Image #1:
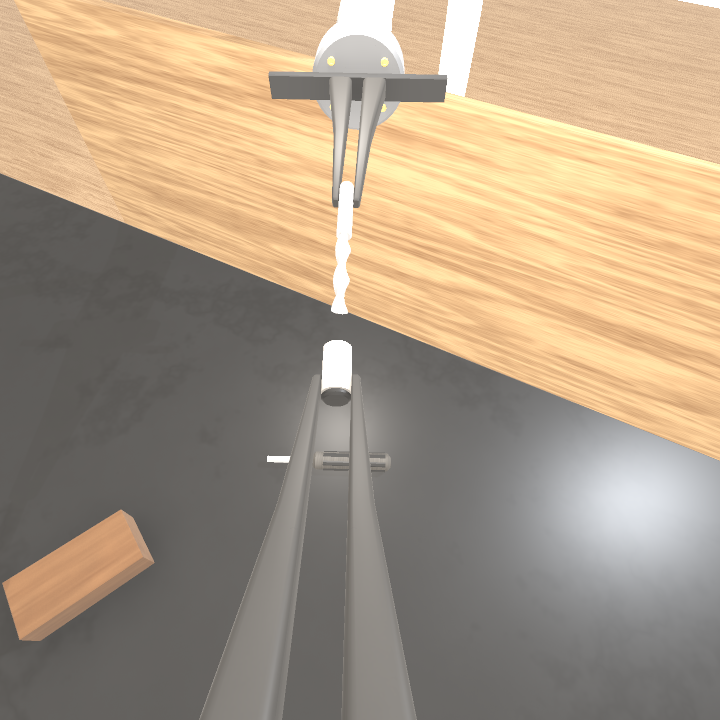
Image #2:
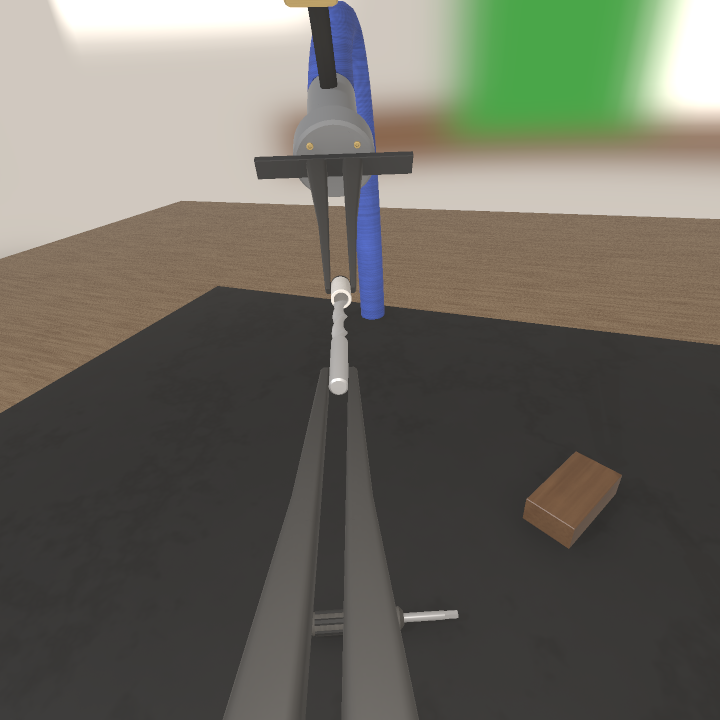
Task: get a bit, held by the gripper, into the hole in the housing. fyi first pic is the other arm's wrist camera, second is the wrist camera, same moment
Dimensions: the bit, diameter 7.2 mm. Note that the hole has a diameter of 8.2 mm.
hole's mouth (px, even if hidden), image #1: (337, 347)
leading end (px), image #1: (339, 311)
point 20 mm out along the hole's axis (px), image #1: (338, 308)
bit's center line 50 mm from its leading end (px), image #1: (344, 227)
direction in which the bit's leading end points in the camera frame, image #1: [-0.02, 0.85, -0.53]
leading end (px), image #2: (340, 303)
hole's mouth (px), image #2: (341, 299)
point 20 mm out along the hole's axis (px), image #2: (341, 314)
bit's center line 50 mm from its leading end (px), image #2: (339, 348)
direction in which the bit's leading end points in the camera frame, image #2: [-0.03, -0.49, 0.87]
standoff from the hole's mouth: 15.2 mm
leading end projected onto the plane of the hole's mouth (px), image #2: (339, 292)
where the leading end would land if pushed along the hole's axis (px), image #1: (338, 341)
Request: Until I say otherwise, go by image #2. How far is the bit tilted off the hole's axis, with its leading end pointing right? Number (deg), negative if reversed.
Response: 1.3
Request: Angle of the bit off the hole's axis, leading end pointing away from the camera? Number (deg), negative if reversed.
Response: 0.6
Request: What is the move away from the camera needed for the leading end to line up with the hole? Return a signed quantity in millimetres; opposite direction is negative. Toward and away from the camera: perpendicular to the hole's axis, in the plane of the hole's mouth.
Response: 4.0
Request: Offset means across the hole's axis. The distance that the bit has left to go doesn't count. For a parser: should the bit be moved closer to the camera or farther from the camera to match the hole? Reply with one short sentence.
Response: It should be moved farther from the camera.
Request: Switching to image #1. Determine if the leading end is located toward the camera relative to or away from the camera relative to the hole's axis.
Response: toward
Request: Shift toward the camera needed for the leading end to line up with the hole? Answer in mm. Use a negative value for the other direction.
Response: -4.0
